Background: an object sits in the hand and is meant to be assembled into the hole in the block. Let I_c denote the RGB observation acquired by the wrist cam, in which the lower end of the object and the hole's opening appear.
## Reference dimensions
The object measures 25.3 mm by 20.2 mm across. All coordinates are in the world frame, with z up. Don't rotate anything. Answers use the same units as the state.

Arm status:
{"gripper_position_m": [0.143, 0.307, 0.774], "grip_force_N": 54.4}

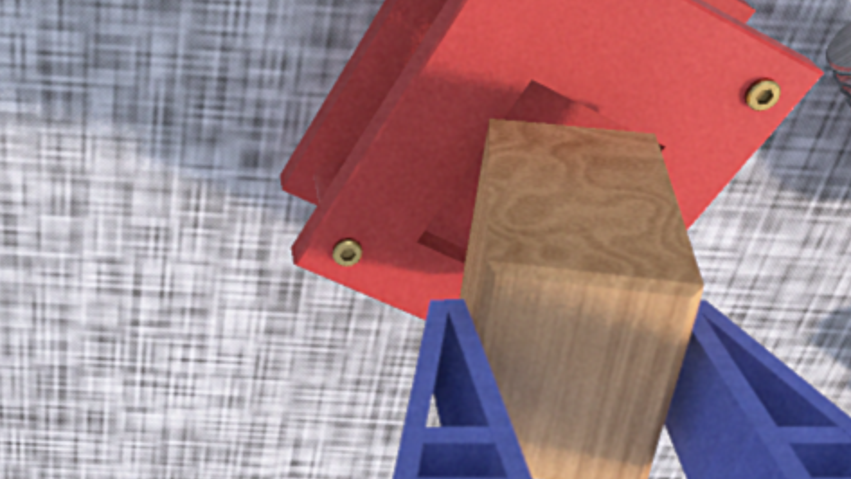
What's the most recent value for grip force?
54.4 N
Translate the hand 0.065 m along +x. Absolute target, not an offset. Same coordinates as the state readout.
[0.208, 0.307, 0.774]
